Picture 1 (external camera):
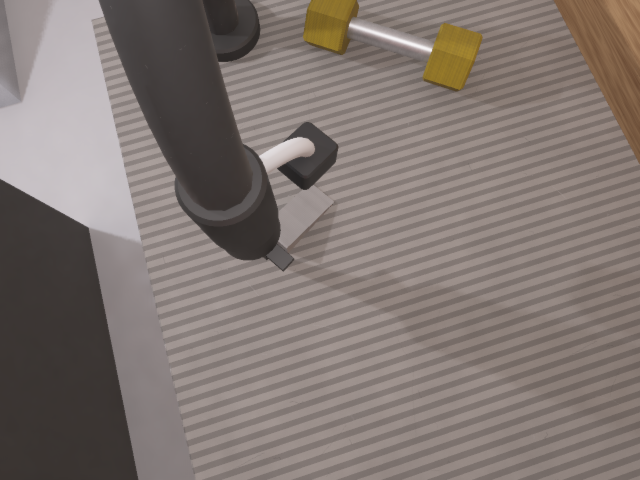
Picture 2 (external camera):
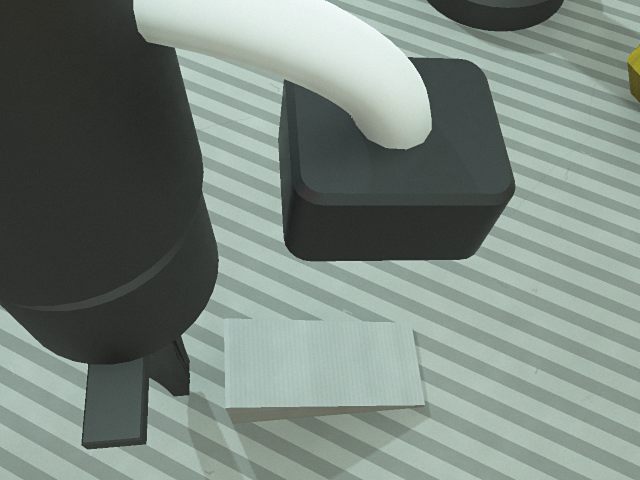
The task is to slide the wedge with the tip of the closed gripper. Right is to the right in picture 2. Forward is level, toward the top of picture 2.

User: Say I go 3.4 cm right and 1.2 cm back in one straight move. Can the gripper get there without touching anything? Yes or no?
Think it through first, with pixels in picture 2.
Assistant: Path of the gripper's tip: (182, 379) to (264, 409)
Height above the table: 0.7 cm to 0.7 cm
After 1.7 cm, a finger hits the wedge at (224, 365).
Answer: No
